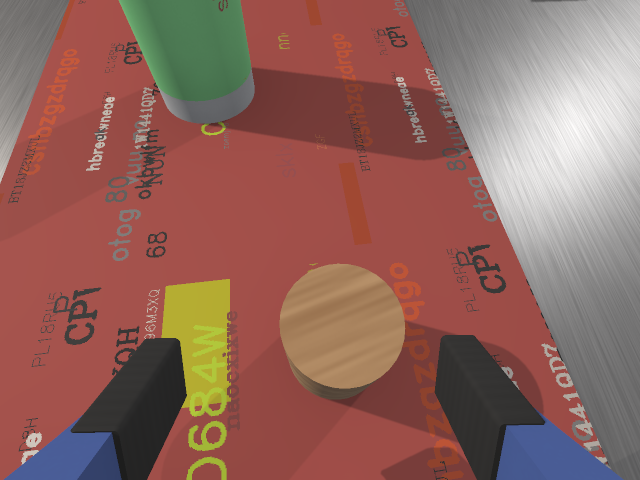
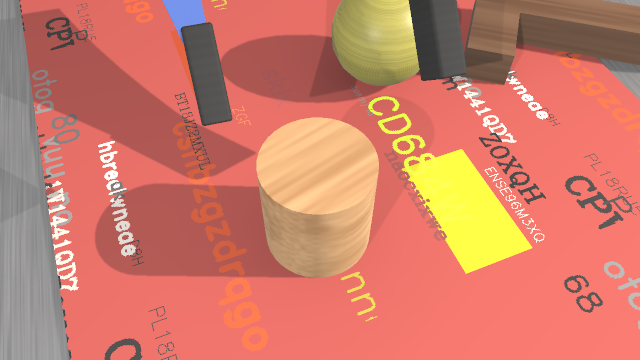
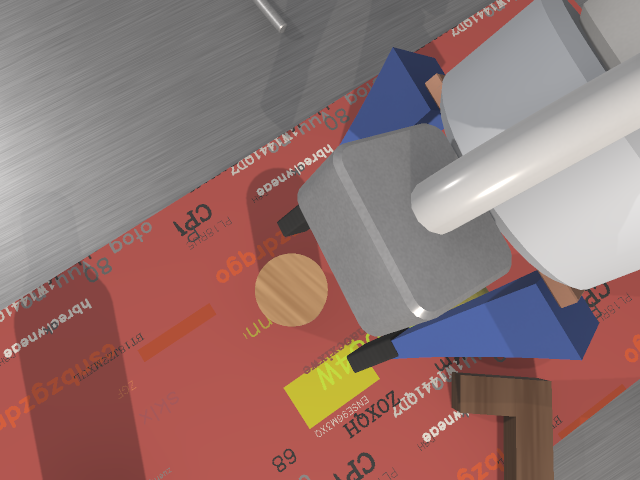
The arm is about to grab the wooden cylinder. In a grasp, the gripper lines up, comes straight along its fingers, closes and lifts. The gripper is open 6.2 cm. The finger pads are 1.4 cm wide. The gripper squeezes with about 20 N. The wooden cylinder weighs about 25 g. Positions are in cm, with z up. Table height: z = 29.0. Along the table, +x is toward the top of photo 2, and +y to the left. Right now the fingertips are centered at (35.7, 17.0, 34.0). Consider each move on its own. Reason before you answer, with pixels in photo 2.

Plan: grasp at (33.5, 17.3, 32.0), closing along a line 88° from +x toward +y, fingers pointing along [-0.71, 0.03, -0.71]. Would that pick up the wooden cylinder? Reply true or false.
Open fingertips: (223, 193) and (425, 199)
Their height above the table: 3.0 cm
Way in: clear.
The fingers overlap it by 2.0 cm from their tips.
Width at the pads: 3.6 cm
Once gripped, the pads press on it head-on.
Weight: about 25 g
Center of mass: (317, 199)
The pads can hold that.
Answer: true

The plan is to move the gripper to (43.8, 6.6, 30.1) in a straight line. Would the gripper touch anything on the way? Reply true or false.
Path of the gripper's tip: (334, 99) to (563, 28)
Height above the table: 5.0 cm to 1.1 cm
After 7.2 cm, a finger hits the ball at (381, 35).
Answer: true

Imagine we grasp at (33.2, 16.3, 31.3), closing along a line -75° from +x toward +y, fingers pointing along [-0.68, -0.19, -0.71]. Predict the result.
Open fingertips: (257, 240) and (448, 195)
Their height above the table: 2.3 cm
Way in: clear.
The fingers overlap it by 2.9 cm from their tips.
Width at the pads: 3.6 cm
Once gripped, the pads press on it head-on.
Weight: about 25 g
Center of mass: (317, 199)
The pads can hold that.
Answer: It's held firmly, and lifts cleanly.

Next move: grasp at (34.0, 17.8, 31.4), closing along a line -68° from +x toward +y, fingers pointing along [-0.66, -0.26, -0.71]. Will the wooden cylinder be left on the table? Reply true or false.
Open fingertips: (212, 225) and (394, 166)
Their height above the table: 2.4 cm
Way in: clear.
The fingers overlap it by 2.3 cm from their tips.
Width at the pads: 3.6 cm
Once gripped, the pads press on it head-on.
Weight: about 25 g
Center of mass: (317, 199)
The pads can hold that.
Answer: false

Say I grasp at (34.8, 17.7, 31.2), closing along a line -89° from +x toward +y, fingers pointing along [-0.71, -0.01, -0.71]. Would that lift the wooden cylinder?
Open fingertips: (215, 178) and (403, 175)
Their height above the table: 2.2 cm
Way in: clear.
The fingers overlap it by 2.0 cm from their tips.
Width at the pads: 3.5 cm
Once gripped, the pads press on it about 10° from head-on.
Weight: about 25 g
Center of mass: (317, 199)
The pads can hold that.
Answer: Yes

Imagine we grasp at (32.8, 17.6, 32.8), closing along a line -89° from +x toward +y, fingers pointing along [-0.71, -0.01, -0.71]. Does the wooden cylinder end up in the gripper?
Open fingertips: (204, 203) and (421, 199)
Their height above the table: 3.8 cm
Way in: clear.
The fingers overlap it by 0.9 cm from their tips.
Width at the pads: 3.6 cm
Once gripped, the pads press on it about 5° from head-on.
Weight: about 25 g
Center of mass: (317, 199)
The pads can hold that.
Answer: Yes.
